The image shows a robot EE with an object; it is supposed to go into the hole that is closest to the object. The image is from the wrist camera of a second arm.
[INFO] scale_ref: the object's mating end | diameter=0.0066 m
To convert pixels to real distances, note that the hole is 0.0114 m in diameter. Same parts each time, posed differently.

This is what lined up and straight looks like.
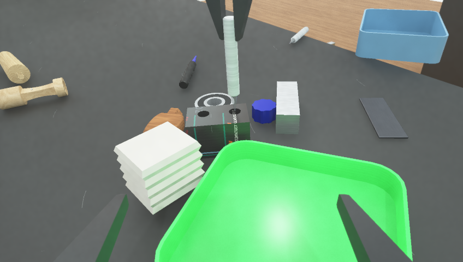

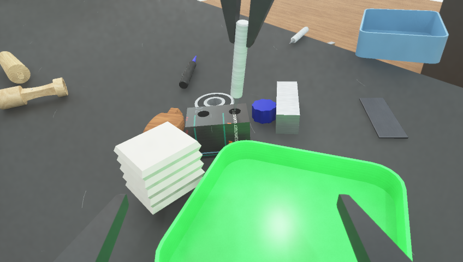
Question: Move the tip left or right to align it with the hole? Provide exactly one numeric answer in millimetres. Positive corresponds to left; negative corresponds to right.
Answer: 0

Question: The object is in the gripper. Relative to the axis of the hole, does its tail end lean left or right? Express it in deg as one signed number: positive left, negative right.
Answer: -7
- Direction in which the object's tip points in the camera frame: [-0.07, 0.73, 0.68]
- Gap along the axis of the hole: 2 mm

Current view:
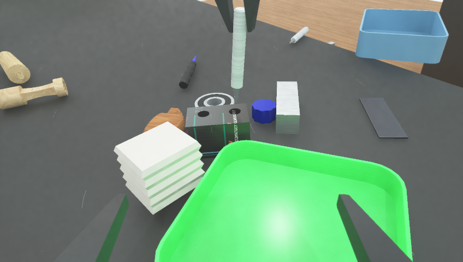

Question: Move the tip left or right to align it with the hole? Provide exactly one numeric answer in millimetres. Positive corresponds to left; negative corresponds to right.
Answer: 1

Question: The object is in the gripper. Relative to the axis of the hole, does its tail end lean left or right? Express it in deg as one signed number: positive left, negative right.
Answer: -5
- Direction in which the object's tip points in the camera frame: [-0.04, 0.80, 0.60]
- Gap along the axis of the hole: 7 mm

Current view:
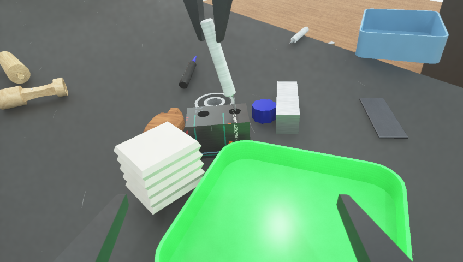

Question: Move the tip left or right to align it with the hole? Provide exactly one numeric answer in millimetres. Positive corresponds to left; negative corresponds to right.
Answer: 1

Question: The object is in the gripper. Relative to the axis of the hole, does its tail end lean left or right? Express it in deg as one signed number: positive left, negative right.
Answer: 14
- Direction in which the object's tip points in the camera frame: [0.29, 0.84, 0.46]
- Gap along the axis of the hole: 0 mm

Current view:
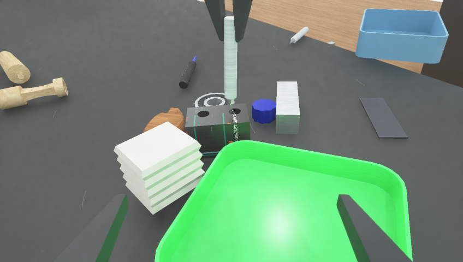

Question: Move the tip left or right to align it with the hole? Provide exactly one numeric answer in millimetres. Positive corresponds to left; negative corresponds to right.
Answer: -4

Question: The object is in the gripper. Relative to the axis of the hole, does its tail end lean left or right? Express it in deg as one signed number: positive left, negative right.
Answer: -3
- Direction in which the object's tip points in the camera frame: [0.00, 0.86, 0.52]
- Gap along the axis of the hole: 2 mm

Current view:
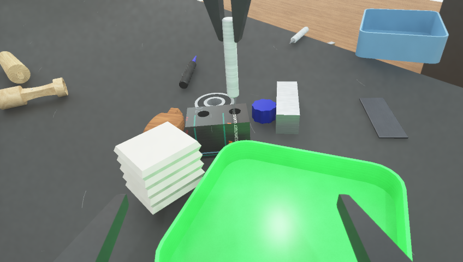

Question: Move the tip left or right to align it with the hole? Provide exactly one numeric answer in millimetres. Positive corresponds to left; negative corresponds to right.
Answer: -1

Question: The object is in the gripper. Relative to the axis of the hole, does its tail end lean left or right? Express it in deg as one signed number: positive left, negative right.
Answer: 0
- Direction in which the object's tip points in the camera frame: [0.05, 0.82, 0.56]
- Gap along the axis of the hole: 0 mm

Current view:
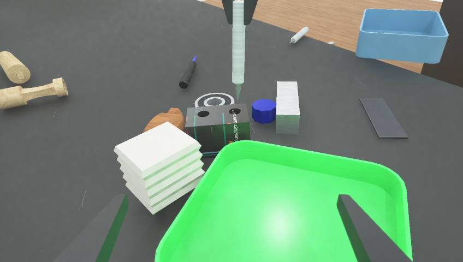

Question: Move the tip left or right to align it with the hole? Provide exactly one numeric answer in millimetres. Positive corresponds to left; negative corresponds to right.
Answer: 3

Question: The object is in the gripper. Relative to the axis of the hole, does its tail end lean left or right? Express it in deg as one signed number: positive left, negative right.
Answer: -4
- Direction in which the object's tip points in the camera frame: [-0.01, 0.89, 0.45]
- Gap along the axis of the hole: 11 mm

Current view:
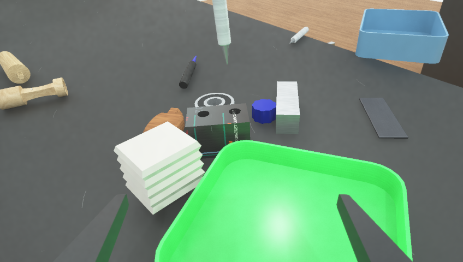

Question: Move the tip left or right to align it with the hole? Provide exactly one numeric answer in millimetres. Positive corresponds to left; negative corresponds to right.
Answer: -4

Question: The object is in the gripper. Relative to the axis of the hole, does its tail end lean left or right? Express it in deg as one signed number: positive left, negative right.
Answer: 3
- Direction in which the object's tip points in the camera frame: [0.11, 0.84, 0.53]
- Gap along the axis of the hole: 49 mm
